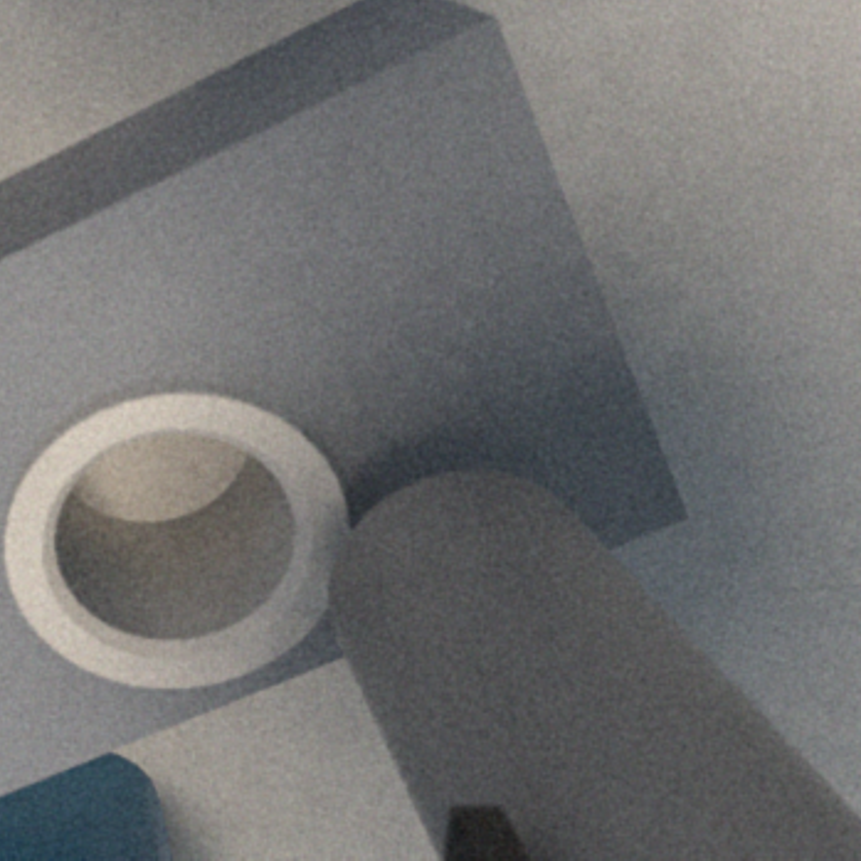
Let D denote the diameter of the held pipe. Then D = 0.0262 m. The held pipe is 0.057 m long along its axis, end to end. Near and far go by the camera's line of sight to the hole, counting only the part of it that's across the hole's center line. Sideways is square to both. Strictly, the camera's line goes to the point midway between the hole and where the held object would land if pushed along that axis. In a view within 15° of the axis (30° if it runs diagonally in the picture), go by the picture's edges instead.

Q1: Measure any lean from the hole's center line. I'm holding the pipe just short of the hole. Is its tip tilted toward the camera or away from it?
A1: Away from the camera.
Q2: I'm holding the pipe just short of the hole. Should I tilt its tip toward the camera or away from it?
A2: Toward the camera.
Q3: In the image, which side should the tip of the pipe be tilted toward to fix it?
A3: Right
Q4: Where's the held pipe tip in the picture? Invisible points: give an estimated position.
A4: x=459, y=588
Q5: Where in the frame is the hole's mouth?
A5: x=176, y=548
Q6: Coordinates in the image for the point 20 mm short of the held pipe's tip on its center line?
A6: x=556, y=731
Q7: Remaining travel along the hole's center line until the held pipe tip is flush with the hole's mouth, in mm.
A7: 10 mm
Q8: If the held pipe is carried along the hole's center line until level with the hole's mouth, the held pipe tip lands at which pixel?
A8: x=425, y=531
